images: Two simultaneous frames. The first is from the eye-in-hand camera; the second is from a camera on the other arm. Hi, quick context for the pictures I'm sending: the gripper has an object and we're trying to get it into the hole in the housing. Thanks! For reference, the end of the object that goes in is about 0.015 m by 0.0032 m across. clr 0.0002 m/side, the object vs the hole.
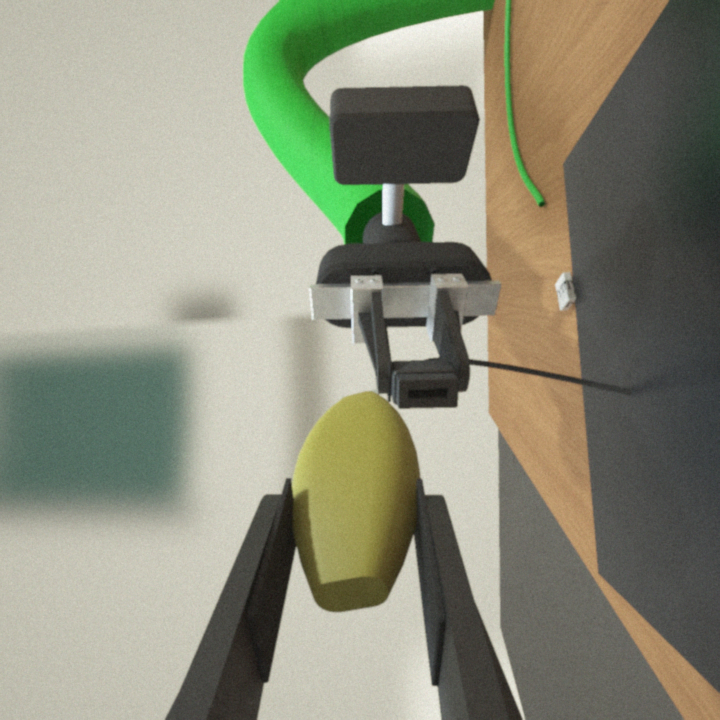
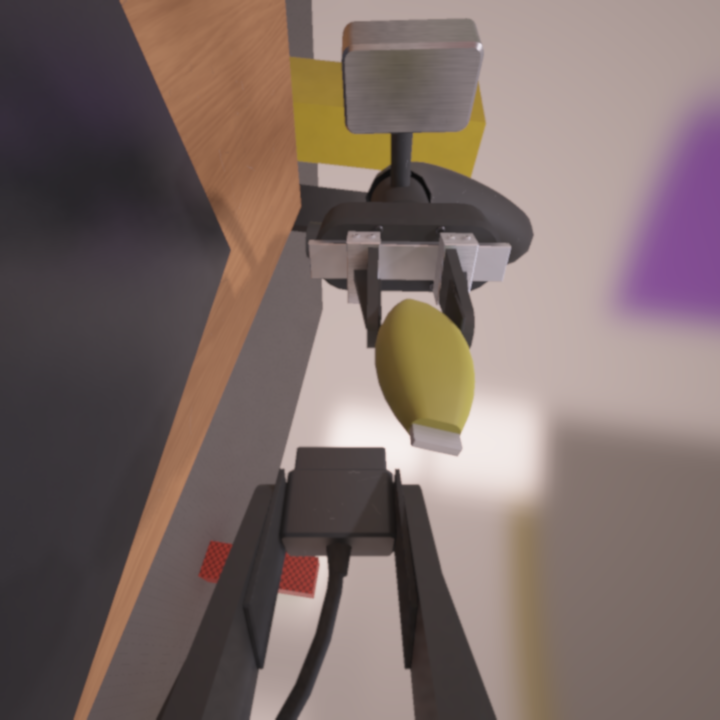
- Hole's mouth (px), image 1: (428, 394)
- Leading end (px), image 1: (360, 396)
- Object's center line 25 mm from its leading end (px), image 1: (358, 434)
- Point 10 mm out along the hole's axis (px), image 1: (433, 403)
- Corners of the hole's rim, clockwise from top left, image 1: (409, 390), (447, 389), (447, 397), (409, 398)
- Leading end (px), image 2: (437, 448)
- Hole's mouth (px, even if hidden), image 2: (342, 457)
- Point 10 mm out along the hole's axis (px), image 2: (343, 427)
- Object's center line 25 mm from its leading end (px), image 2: (427, 390)
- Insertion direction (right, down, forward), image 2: [0.00, 0.73, -0.68]
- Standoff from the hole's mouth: 2.5 mm
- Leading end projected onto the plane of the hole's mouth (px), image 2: (438, 456)
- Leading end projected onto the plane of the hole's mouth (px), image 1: (360, 394)

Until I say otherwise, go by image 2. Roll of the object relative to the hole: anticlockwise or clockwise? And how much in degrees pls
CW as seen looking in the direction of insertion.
Anticlockwise, 16°

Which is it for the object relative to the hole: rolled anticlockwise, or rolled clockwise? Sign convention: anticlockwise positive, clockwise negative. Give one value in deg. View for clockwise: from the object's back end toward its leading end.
16

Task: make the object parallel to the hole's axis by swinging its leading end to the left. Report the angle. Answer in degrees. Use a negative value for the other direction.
-1

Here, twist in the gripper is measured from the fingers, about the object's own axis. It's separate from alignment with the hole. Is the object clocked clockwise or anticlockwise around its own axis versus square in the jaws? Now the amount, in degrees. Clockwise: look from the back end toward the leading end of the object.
Anticlockwise, 16°

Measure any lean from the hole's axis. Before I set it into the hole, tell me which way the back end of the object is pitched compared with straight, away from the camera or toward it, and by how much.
Away from the camera by 10°

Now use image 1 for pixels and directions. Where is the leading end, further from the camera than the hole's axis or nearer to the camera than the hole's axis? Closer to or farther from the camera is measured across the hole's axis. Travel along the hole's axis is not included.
Nearer

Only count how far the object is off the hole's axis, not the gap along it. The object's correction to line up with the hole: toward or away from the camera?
Away
